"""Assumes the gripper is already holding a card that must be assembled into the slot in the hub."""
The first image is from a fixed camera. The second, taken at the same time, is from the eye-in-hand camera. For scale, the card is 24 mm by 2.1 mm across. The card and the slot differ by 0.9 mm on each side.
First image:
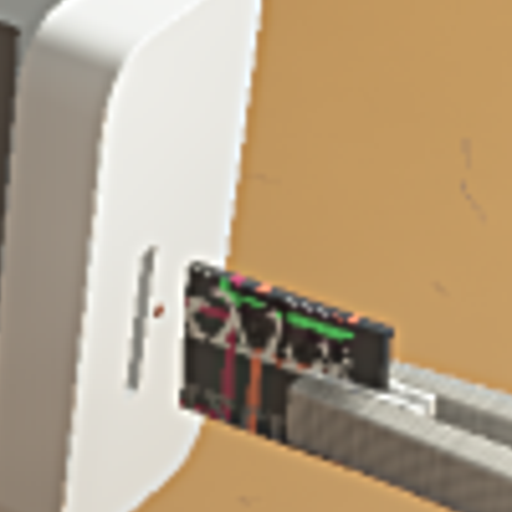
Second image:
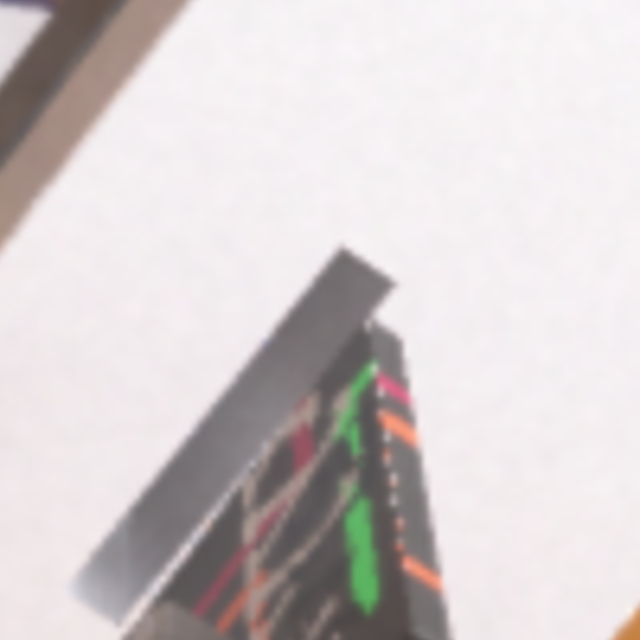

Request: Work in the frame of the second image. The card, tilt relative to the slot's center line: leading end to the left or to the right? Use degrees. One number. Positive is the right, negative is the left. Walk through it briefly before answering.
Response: Leading end at (248, 503)
10 mm back along its center line: (252, 598)
If it were straight, that would be at (244, 608)
The difference has a component of 7.0 px to the right
At about 20.8 px/mm, that's 7.0 / 20.8 = 0.3 mm
Its rear end leans asin(0.3 / 10) = 2° that way, so its leading end points to the left
=> -2
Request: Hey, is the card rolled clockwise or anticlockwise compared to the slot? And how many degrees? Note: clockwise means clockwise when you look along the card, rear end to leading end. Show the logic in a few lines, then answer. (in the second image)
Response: Across its leading end, its midline runs from (231, 492) to (264, 513)
Matched to the slot, that would run from (231, 492) to (264, 514)
So it's rolled about 1° anticlockwise
=> 1° anticlockwise
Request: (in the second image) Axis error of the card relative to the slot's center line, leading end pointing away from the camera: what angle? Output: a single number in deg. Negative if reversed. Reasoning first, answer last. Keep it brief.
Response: If it were straight, the card would be seen about 30° from end-on
It's seen about 27° from end-on
Its rear end leans 30 - 27 = 3° nearer to the camera, so its leading end points further from the camera
=> 3
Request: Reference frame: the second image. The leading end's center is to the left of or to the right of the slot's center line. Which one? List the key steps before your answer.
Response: Leading end at (248, 503), slot at (227, 440)
Gap along the axis ≈ 7.2 mm
Pushed straight in, it lands at (250, 434)
Its miss has a component of 22.8 px to the right
Scale that way ≈ 18.74 px/mm
Offset = 22.8 / 18.74 = 1.2 mm
=> Right
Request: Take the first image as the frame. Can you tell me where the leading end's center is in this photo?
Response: (186, 334)
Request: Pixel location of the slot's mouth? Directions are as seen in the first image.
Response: (139, 324)
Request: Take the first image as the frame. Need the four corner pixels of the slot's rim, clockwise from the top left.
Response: (141, 255), (156, 244), (138, 391), (124, 402)
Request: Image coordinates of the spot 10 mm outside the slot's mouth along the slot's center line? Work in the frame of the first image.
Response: (199, 349)
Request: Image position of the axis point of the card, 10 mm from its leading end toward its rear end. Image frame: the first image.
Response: (246, 355)
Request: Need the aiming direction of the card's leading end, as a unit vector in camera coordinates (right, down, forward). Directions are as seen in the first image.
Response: [-0.76, -0.37, 0.53]
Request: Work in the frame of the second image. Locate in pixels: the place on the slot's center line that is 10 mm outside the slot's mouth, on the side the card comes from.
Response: (222, 537)
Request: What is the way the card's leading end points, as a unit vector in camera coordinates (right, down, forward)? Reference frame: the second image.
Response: [-0.02, -0.28, 0.96]
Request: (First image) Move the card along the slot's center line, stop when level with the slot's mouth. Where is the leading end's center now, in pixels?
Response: (143, 316)
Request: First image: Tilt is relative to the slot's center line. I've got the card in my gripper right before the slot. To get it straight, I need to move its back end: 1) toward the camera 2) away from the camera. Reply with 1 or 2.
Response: 2
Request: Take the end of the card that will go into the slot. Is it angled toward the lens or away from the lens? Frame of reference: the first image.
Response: Away from the lens
